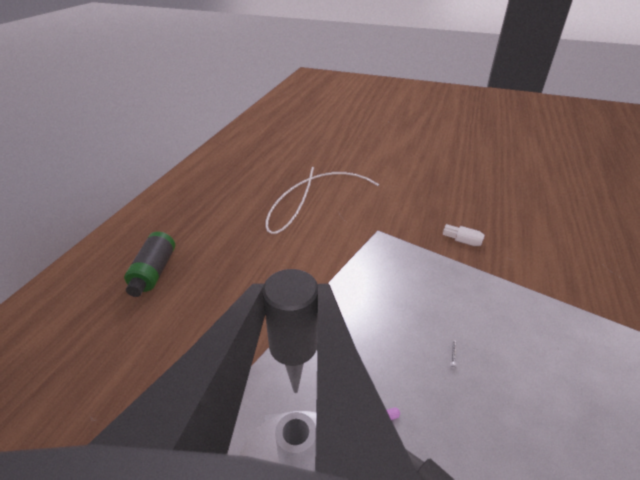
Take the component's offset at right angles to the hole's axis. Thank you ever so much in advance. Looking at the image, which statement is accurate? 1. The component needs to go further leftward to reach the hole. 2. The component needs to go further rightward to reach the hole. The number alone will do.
1
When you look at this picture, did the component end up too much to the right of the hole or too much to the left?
right
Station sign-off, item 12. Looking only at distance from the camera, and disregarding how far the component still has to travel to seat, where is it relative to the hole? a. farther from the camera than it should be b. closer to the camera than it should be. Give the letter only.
a
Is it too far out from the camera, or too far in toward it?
Too far out from the camera, 16.0 mm.
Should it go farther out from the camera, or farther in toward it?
Farther in toward the camera, 16.0 mm.
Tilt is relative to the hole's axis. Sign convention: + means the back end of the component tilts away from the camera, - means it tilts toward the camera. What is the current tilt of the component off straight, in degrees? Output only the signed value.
-2
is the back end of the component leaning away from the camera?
no
